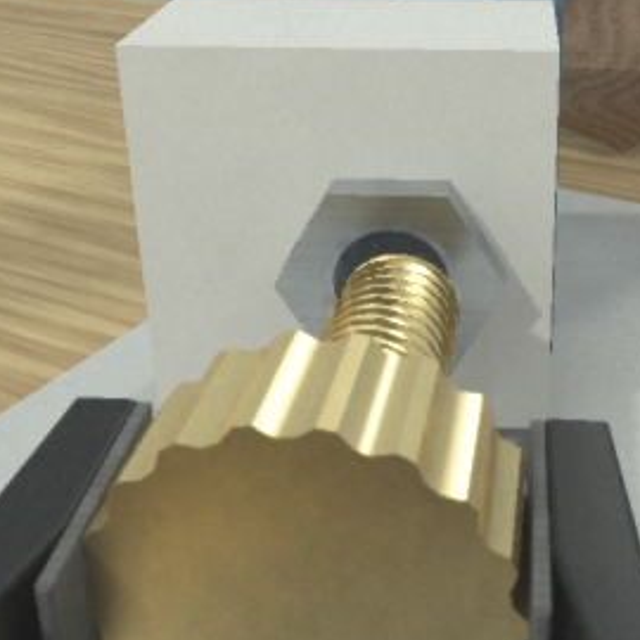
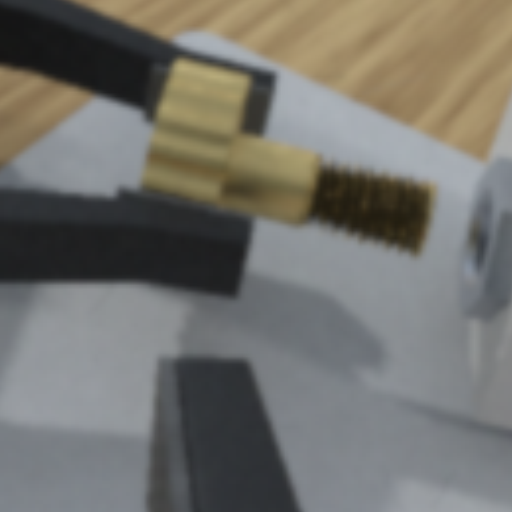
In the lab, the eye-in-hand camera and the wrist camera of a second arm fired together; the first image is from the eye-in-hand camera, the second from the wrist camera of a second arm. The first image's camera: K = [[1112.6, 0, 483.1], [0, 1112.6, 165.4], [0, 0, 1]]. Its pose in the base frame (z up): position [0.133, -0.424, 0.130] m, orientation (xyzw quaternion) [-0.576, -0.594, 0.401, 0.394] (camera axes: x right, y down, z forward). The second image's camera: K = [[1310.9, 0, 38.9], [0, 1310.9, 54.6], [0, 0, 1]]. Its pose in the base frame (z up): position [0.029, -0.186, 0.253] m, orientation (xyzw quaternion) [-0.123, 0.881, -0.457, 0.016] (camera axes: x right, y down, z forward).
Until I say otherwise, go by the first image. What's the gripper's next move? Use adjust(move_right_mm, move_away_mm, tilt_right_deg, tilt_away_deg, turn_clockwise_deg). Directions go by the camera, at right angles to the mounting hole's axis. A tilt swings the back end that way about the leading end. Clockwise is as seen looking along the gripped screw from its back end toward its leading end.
adjust(-2.3, 4.6, 3, -1, 0)
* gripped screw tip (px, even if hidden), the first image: [400, 306]
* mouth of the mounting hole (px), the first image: [390, 288]
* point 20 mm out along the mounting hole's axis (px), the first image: [376, 348]
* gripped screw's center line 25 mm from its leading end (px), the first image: [372, 391]
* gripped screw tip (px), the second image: [427, 220]
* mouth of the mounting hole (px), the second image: [478, 236]
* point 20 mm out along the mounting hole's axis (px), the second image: [396, 218]
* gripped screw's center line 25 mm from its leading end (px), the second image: [325, 194]
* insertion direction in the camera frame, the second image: [0.97, 0.20, -0.14]
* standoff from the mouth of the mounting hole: 13.6 mm
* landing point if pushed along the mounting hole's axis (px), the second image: [483, 233]
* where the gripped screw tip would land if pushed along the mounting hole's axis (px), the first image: [408, 268]
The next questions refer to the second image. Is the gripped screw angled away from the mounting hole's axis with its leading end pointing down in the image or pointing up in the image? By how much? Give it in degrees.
2° down
